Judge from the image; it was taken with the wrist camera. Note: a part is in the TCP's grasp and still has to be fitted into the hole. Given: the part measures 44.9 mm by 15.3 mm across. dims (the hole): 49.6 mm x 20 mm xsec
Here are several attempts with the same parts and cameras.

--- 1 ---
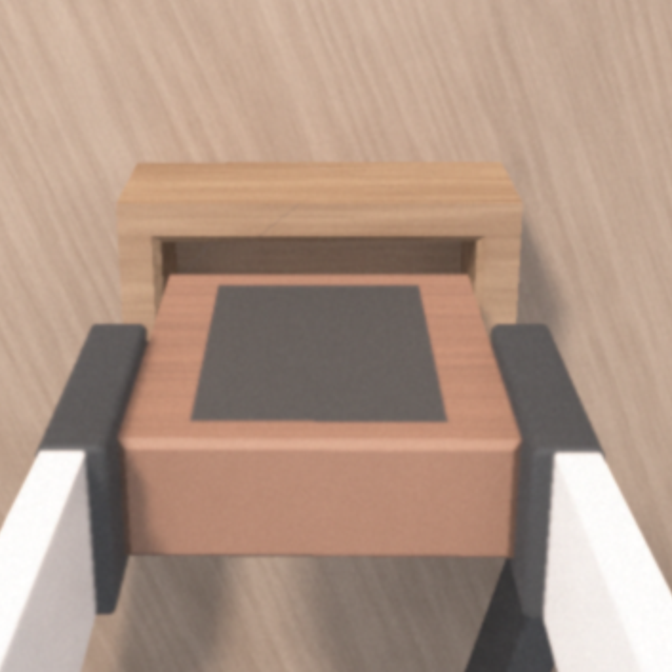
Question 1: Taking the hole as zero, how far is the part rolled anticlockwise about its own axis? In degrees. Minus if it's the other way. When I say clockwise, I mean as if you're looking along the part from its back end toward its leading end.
0
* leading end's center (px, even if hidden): (318, 319)
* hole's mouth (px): (318, 303)

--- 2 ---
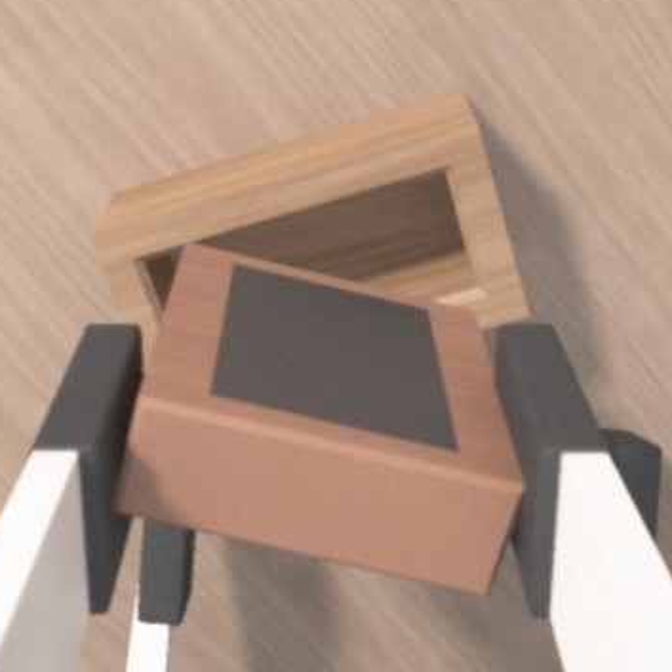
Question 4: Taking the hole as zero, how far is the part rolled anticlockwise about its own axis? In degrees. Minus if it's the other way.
-31
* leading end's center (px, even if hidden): (318, 319)
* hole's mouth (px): (311, 277)

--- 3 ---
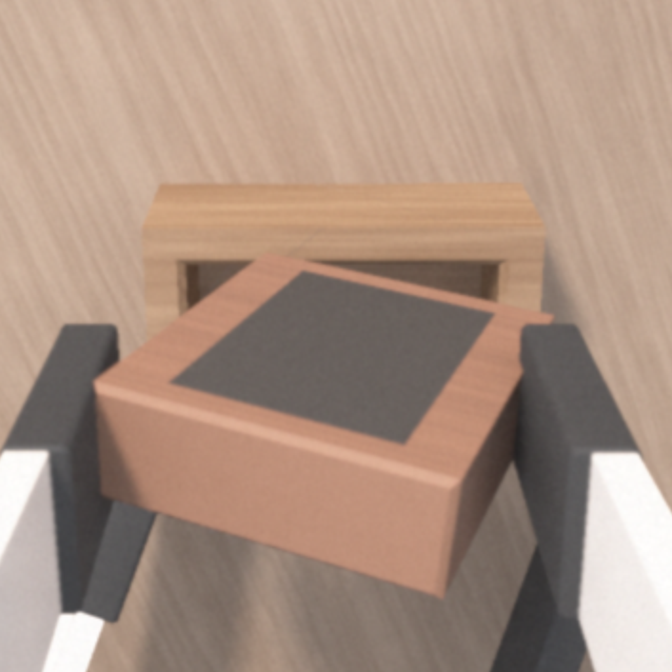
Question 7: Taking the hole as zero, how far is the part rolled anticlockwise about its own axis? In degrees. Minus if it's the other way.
-6
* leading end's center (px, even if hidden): (400, 327)
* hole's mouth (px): (341, 326)
